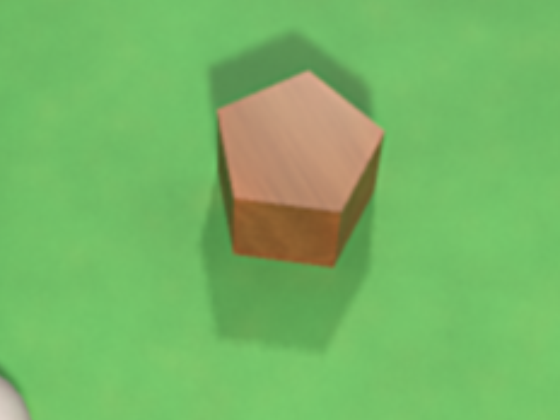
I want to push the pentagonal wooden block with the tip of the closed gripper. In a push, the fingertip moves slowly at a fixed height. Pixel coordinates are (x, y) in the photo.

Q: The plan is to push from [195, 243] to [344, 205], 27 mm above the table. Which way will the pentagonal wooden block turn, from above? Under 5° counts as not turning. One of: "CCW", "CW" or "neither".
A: CCW
